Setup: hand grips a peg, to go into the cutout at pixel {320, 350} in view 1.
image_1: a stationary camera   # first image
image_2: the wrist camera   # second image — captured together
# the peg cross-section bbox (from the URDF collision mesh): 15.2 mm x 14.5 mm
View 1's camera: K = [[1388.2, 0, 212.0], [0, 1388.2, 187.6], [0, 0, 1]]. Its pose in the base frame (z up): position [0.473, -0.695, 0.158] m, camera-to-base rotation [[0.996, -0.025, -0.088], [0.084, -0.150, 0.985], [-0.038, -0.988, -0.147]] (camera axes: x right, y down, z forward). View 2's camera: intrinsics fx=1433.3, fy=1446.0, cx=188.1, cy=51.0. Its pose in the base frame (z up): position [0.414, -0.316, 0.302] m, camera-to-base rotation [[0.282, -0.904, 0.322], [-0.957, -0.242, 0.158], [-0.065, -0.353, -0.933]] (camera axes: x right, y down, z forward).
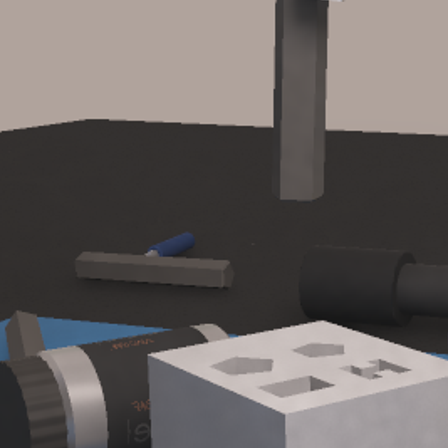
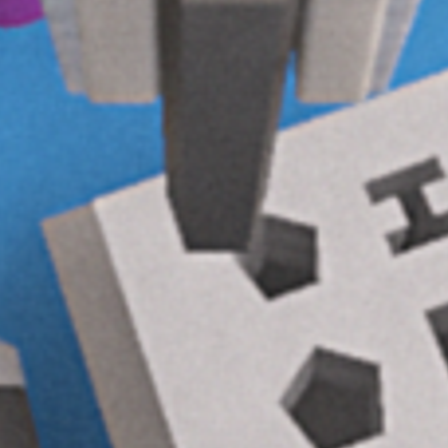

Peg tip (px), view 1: [297, 198]
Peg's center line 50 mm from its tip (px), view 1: [301, 27]
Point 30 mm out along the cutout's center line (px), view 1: [317, 249]
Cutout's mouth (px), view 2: [280, 256]
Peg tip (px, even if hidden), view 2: [216, 212]
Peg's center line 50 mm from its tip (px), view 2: [223, 89]
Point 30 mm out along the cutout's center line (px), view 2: [279, 213]
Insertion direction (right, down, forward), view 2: [0.07, 0.35, 0.93]
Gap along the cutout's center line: 44 mm
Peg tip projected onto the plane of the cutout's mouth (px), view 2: [227, 274]
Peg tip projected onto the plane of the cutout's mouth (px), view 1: [301, 343]
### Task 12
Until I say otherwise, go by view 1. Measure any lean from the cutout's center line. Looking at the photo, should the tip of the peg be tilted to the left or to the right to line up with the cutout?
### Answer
To the right.
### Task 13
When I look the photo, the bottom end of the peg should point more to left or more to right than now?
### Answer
right
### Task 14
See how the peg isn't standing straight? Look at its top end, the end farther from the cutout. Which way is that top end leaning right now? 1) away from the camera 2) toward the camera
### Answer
2
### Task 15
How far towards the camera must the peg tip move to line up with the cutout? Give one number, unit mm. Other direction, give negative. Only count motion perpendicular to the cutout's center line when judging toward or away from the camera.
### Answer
8
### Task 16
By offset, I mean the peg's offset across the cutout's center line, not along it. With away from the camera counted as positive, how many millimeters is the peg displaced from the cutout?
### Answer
8 mm
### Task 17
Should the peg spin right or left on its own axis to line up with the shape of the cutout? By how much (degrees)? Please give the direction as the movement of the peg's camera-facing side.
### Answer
Right, 20°
